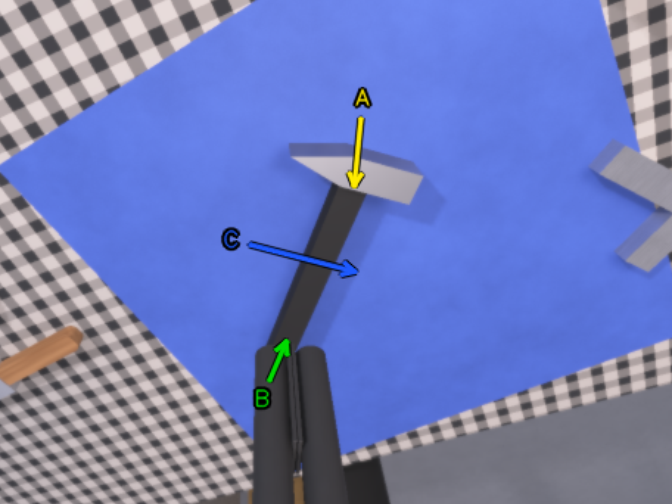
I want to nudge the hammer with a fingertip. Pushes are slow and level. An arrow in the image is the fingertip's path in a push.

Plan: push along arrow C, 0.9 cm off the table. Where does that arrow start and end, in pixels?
From [250, 244] to [354, 271]

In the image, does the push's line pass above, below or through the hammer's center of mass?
Below it

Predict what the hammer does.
It slides, and turns counterclockwise by about 35° (seen from above).
